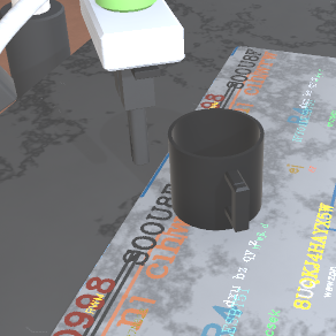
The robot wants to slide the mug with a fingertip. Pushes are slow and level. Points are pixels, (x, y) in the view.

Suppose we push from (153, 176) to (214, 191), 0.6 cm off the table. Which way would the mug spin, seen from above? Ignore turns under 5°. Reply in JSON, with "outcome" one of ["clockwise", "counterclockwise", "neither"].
{"outcome": "clockwise"}
